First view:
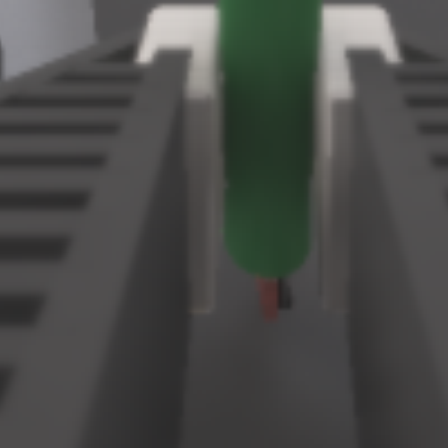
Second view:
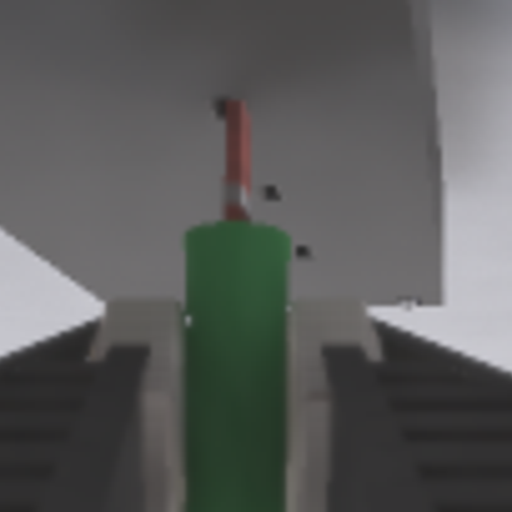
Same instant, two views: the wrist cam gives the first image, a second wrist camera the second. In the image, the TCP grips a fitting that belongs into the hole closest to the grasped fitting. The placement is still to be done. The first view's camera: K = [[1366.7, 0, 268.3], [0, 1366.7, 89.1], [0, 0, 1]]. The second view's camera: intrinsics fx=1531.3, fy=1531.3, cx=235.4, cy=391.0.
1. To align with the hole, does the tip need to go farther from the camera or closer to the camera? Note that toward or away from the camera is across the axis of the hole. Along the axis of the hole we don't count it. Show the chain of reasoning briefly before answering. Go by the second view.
The second view: tip at (238, 110), hole at (222, 109)
The first view: tip at (266, 300), hole at (279, 284)
Let g be the gap along the axis, d the offset away from the second view's camera, and s the offset to the right in the second view
s ≈ 1.4 mm
In the second view it looks 0.1 mm out along the axis: 0.96 g + 0.29 d = 0.1
In the first view it looks -1.7 mm out along the axis: 0.62 g + 0.79 d - 0.01 s = -1.7
Solving: g = 1.0 mm, d = -2.9 mm
Answer: Farther
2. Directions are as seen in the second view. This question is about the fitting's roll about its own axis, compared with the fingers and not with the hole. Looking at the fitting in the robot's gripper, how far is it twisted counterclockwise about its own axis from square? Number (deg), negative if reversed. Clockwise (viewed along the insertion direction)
9
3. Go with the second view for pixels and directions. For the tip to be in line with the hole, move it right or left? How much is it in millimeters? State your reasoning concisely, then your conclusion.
Tip at (238, 110), hole at (222, 109)
Gap along the axis ≈ 1.0 mm
Pushed straight in, it lands at (238, 99)
Its miss has a component of 15.8 px right
Scale that way ≈ 11.2 px/mm
Offset = 15.8 / 11.2 = 1.4 mm
Answer: Left, 1.4 mm
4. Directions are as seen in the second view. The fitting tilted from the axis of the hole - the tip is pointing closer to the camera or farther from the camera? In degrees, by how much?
0 deg
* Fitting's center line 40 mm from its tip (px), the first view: (269, 27)
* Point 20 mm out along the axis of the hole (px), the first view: (281, 163)
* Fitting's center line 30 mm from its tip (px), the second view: (235, 449)
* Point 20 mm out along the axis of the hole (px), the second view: (220, 328)
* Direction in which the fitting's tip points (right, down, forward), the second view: [0.01, -0.99, 0.12]
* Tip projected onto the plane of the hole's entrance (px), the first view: (266, 305)
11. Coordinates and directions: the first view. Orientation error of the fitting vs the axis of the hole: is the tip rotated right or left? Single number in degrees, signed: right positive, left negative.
0
